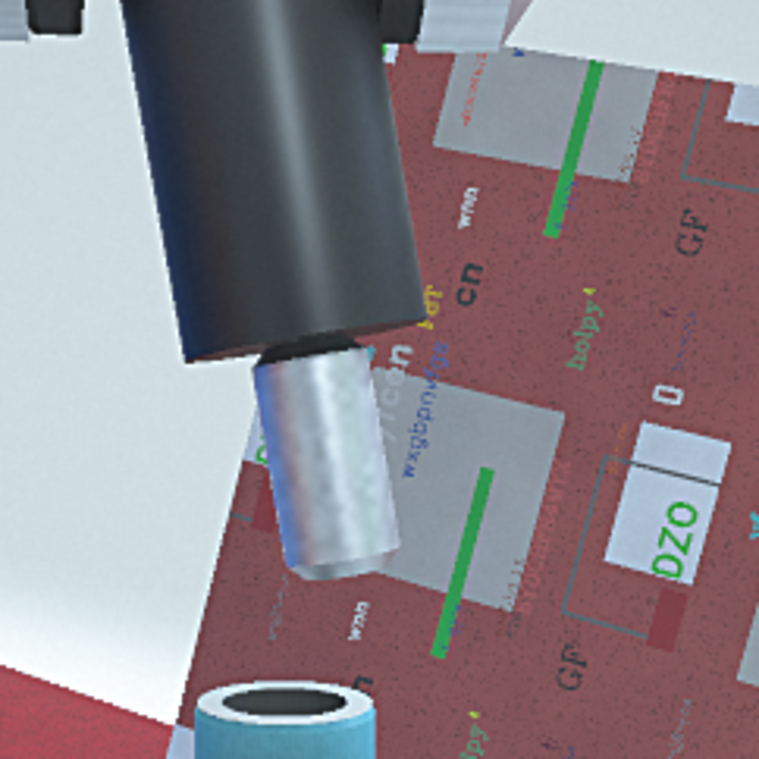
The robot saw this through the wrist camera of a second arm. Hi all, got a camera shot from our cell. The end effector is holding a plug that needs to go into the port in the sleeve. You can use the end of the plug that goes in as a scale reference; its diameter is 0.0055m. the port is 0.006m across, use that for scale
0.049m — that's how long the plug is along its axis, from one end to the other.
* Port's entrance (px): [284, 702]
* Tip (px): [346, 572]
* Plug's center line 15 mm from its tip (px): [291, 256]
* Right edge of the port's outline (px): [348, 702]
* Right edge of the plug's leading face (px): [386, 566]
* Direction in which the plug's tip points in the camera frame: [0.17, 0.98, 0.07]
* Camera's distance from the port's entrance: 7.7 cm
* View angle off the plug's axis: 84.5°
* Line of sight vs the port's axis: 76.2°
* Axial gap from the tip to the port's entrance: 6.1 mm
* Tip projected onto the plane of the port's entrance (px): [345, 699]

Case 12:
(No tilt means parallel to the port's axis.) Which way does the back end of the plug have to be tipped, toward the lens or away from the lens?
Toward the lens

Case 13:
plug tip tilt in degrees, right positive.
10.1

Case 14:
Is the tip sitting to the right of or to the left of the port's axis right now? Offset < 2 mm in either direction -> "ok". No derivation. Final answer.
Right

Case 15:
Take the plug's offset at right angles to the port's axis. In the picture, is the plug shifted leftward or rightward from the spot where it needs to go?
It's shifted rightward.
